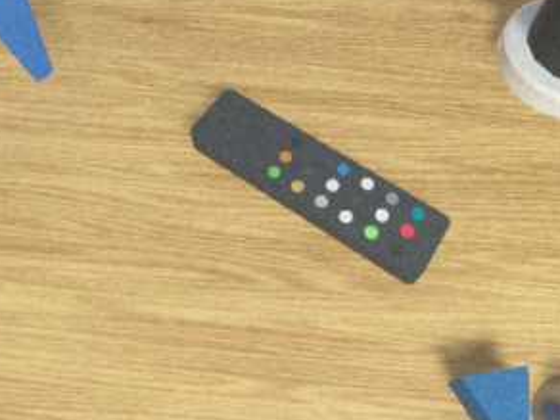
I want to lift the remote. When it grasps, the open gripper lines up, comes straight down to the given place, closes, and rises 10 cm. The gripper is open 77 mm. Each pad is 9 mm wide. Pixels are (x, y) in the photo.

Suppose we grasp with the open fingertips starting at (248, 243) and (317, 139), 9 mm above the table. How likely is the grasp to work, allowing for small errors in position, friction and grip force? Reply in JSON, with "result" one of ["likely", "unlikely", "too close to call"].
{"result": "likely"}
